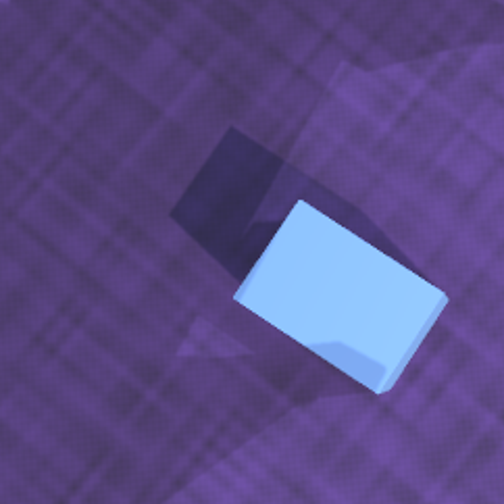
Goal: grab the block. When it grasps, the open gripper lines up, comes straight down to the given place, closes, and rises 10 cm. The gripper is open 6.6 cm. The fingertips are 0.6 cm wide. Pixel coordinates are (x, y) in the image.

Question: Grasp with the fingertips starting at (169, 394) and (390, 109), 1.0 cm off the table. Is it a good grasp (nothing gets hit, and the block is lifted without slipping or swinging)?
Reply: Yes.
